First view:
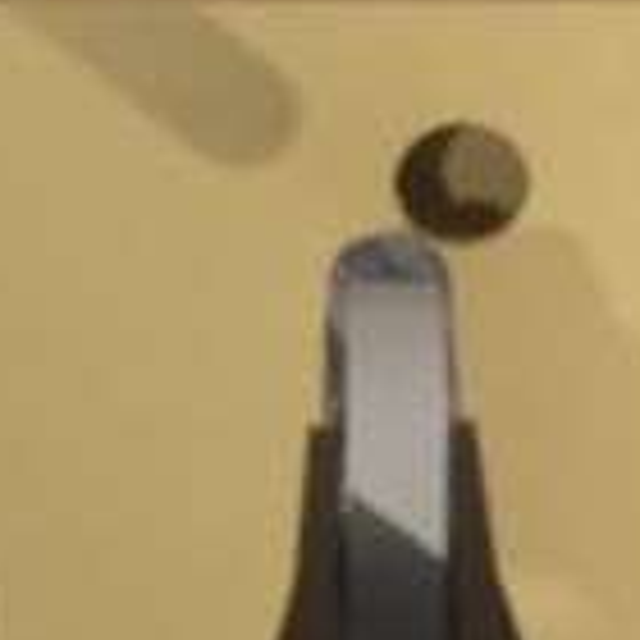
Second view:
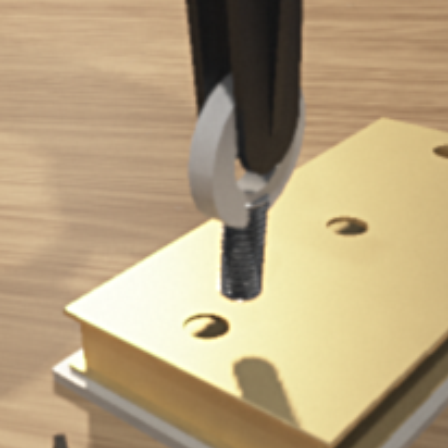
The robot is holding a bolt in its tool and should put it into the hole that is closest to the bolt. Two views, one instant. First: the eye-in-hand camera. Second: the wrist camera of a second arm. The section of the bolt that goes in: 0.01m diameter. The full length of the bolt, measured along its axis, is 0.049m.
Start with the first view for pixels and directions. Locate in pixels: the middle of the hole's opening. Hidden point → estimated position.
[461, 184]
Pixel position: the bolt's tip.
[388, 283]
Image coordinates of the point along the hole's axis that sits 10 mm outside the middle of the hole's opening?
[466, 239]
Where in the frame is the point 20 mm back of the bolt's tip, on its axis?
[391, 413]
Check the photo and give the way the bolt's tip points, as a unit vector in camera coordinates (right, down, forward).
[-0.09, -0.42, 0.90]
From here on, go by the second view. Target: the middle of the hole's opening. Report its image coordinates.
[206, 326]
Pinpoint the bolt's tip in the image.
[240, 291]
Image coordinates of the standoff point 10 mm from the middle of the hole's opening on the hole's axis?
[207, 289]
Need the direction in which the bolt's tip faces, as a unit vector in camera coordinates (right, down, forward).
[0.07, 0.80, 0.60]
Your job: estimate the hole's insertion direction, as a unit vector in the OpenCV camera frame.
[0.07, 0.80, 0.60]
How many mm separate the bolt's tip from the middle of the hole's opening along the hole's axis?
10 mm
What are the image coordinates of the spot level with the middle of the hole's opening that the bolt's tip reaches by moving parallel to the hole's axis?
[238, 328]
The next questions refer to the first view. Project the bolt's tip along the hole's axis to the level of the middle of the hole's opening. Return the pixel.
[386, 227]
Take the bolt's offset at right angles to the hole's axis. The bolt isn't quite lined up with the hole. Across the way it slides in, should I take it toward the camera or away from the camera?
toward
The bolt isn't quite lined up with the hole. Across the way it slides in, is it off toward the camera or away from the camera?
away
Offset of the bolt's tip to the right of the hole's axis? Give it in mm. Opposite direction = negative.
-6
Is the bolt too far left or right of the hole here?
left
